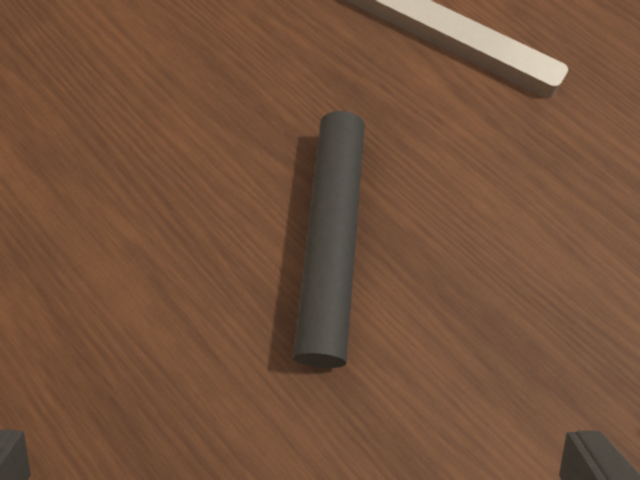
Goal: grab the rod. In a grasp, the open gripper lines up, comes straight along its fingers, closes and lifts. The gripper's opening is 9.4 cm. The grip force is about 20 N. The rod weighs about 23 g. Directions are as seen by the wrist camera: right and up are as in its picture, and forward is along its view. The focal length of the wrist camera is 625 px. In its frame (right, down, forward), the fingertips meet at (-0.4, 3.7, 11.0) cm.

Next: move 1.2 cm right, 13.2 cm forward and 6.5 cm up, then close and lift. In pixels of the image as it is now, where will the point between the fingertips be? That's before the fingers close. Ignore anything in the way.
(342, 168)

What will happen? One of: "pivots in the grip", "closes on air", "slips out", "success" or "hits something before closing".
success

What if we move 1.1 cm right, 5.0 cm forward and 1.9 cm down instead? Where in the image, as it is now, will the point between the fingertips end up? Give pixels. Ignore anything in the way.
(347, 461)
